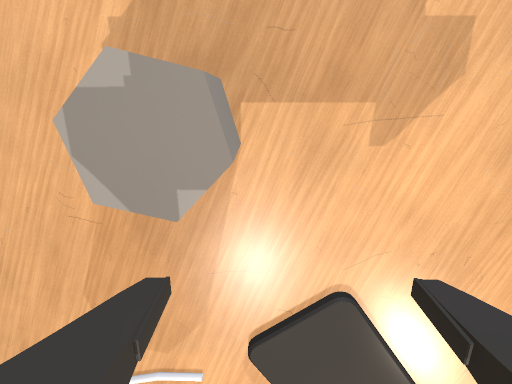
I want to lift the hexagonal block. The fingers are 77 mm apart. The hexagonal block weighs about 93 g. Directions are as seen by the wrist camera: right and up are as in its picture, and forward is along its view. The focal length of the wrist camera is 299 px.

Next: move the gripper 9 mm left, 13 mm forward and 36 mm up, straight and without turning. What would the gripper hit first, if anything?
The hexagonal block
